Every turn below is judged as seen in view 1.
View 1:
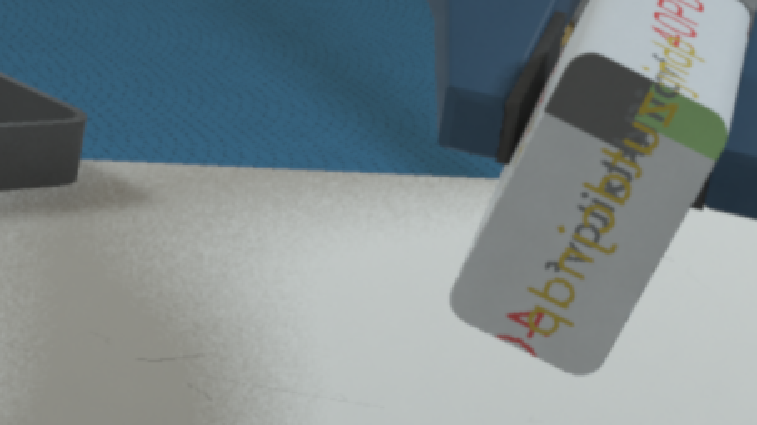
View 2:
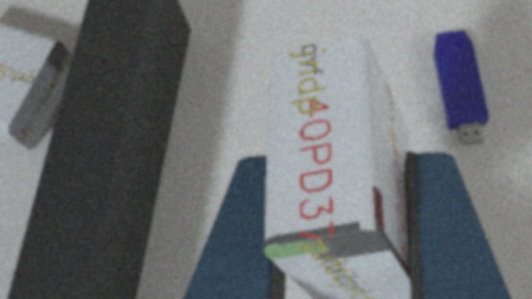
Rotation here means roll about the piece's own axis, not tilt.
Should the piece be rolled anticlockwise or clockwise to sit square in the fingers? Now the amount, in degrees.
15.4 degrees anticlockwise
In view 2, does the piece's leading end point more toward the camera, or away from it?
Away
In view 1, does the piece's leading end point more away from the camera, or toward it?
Toward
